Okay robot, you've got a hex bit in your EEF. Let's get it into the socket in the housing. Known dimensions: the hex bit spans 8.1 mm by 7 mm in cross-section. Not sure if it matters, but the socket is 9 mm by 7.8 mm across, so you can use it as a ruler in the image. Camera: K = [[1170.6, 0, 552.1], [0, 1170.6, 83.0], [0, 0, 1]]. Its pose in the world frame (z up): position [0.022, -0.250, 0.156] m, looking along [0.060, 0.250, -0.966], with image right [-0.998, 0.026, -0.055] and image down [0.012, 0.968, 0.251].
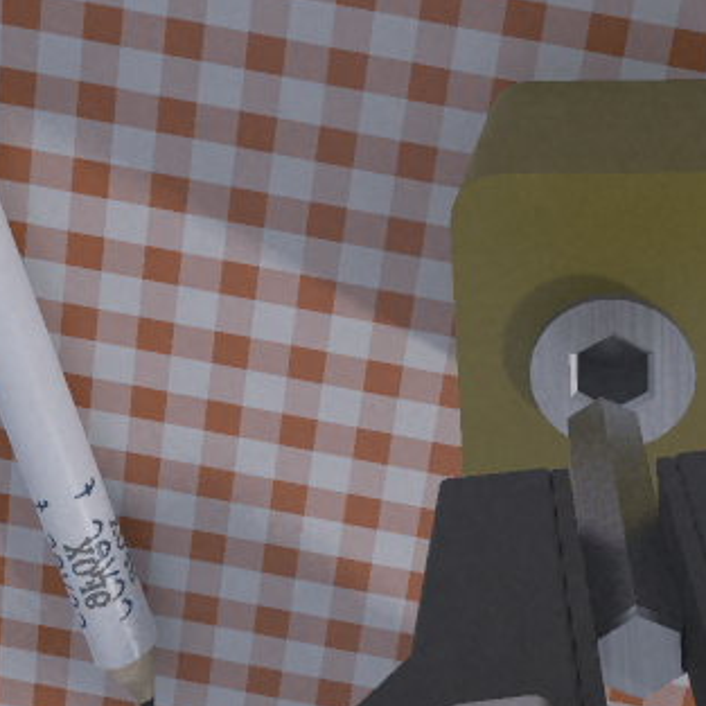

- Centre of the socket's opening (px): (612, 375)
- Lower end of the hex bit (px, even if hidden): (602, 431)
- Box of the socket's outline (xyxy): [576, 340, 648, 410]
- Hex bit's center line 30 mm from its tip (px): (635, 632)
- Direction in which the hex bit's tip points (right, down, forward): [-0.04, -0.22, 0.98]
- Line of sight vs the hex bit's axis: 29°
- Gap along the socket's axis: 9 mm
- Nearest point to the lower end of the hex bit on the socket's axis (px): (611, 422)
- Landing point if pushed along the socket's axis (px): (603, 384)

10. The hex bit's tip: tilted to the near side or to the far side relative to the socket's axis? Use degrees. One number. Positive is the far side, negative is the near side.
2

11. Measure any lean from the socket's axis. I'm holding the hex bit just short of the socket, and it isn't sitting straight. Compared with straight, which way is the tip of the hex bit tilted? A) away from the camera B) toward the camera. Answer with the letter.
A

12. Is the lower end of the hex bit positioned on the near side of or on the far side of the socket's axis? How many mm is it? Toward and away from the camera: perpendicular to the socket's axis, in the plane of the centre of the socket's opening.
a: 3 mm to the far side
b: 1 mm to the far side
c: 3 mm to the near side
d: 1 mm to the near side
b

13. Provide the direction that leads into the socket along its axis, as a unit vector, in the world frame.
[0.00, 0.00, -1.00]

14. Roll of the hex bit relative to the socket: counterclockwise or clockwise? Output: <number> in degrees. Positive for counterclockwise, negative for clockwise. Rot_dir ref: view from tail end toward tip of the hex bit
3

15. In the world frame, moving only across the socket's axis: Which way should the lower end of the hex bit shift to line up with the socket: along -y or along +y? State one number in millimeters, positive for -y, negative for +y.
1

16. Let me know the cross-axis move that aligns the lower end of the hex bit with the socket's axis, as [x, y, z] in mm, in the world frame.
[-1.0, -1.1, 0.0]

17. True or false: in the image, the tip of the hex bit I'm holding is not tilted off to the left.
False

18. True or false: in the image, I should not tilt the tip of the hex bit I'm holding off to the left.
True
